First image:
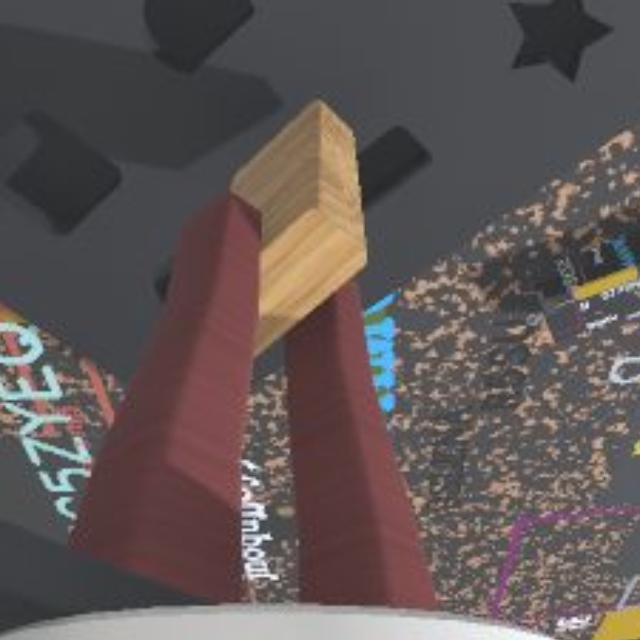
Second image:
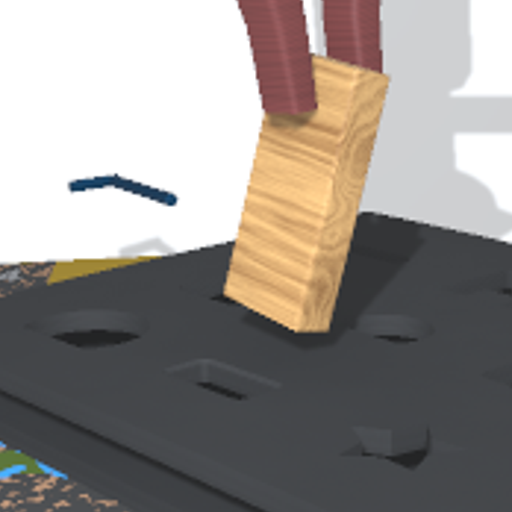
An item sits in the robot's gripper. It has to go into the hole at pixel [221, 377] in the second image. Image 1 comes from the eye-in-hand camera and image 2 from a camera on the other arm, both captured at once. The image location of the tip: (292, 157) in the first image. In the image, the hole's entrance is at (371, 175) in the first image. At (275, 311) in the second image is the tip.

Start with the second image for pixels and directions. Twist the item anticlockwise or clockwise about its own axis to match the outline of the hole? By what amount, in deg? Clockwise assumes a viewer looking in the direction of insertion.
0 degrees

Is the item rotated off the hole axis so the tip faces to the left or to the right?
left

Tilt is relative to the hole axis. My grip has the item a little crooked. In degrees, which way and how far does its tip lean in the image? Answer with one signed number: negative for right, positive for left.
15°

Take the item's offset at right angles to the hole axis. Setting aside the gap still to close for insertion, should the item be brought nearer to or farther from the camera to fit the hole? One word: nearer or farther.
nearer

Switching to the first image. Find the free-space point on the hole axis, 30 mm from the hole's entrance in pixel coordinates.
(382, 253)

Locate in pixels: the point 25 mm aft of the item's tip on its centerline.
(288, 197)

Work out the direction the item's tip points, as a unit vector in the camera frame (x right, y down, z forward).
[0.06, -0.45, 0.89]

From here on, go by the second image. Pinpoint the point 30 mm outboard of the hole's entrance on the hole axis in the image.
(216, 255)

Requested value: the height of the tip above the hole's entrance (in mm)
11

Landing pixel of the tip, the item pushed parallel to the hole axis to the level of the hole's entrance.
(276, 352)

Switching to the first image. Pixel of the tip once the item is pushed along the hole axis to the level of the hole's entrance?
(292, 132)

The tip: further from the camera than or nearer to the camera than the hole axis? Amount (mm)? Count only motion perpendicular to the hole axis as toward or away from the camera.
14 mm nearer

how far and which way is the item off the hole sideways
18 mm left
